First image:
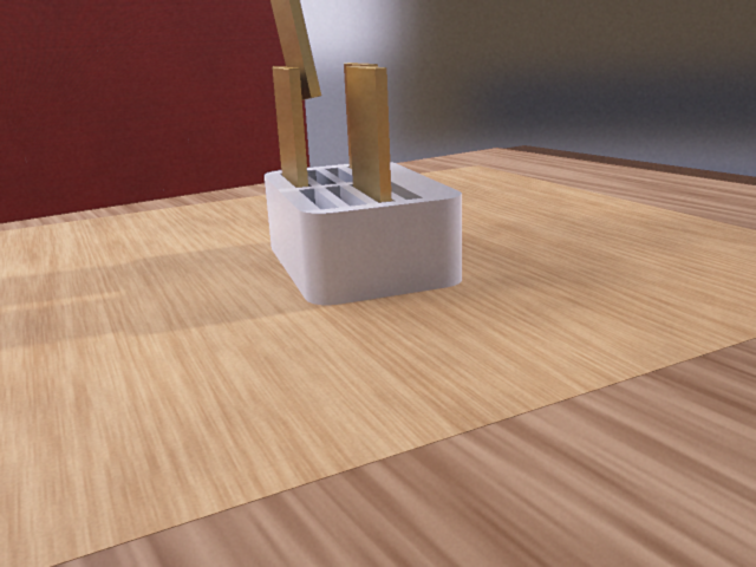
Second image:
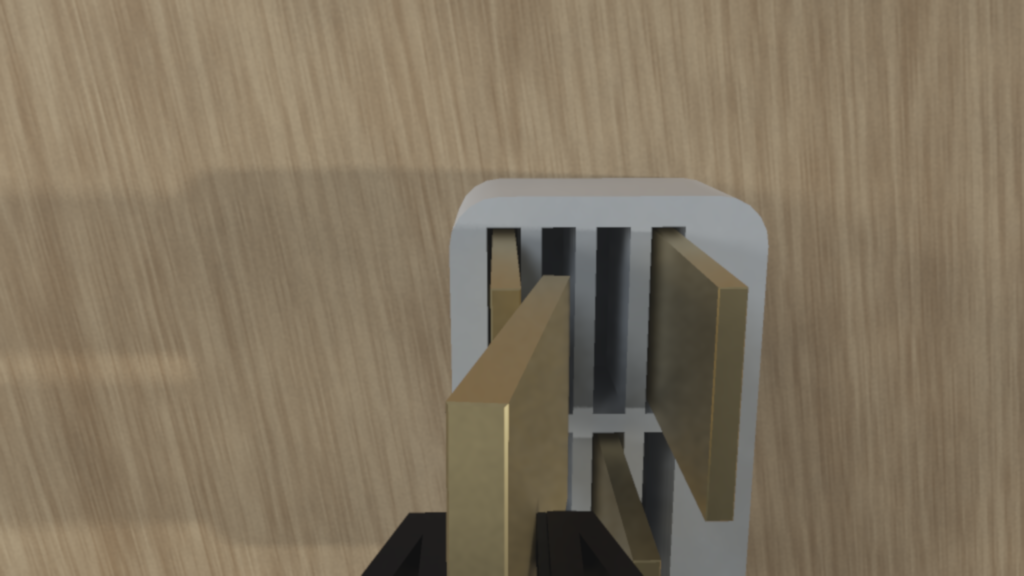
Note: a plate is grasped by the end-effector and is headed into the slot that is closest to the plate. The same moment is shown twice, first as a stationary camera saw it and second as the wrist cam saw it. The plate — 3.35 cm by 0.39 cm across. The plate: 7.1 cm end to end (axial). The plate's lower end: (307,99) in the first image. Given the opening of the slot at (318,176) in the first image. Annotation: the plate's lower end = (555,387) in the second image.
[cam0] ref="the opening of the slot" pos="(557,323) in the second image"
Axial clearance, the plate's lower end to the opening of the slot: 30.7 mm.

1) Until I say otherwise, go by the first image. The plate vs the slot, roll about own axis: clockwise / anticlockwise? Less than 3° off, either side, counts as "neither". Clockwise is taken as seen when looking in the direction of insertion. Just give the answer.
neither

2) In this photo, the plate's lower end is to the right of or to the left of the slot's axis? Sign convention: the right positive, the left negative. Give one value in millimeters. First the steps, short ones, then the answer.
Tip at (307,99), slot at (318,176)
Gap along the axis ≈ 30.7 mm
Pushed straight in, it lands at (313,178)
Its miss has a component of 5.3 px to the left
Scale that way ≈ 2.49 px/mm
Offset = 5.3 / 2.49 = 2.1 mm
So: -2.1

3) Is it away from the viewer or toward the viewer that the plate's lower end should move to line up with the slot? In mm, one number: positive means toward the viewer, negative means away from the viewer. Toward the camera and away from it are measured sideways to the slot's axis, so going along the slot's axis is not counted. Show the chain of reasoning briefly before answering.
The first image: tip at (307,99), slot at (318,176)
The second image: tip at (555,387), slot at (557,323)
Let g be the gap along the axis, d the offset away from the first image's camera, and s the offset to the right in the first image
s ≈ -2.1 mm
In the first image it looks 29.9 mm out along the axis: 0.98 g + 0.18 d = 29.9
In the second image it looks 9.2 mm out along the axis: 0.28 g - 0.86 d + 0.43 s = 9.2
Solving: g = 30.8 mm, d = -1.7 mm
So: -1.7

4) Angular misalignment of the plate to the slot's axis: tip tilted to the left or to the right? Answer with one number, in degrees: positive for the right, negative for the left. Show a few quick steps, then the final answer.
Tip at (307,99)
30 mm back along its center line: (288,18)
If it were straight, that would be at (301,16)
The difference has a component of 12.7 px to the left
At about 2.69 px/mm, that's 12.7 / 2.69 = 4.7 mm
Its tail end leans asin(4.7 / 30) = 9° that way, so its tip points to the right
So: 9

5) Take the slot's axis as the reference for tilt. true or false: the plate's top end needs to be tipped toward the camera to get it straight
true

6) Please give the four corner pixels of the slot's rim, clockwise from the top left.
(301,170), (315,169), (337,183), (321,185)

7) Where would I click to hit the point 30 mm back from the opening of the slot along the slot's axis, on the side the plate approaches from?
(312,100)

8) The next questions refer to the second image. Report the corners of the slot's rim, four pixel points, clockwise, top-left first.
(541,227), (576,227), (573,414), (540,414)

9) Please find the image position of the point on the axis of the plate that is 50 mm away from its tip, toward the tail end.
(515,523)

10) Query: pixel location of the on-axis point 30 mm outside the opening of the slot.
(571,377)

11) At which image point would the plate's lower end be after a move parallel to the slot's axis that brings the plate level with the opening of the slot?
(544,330)
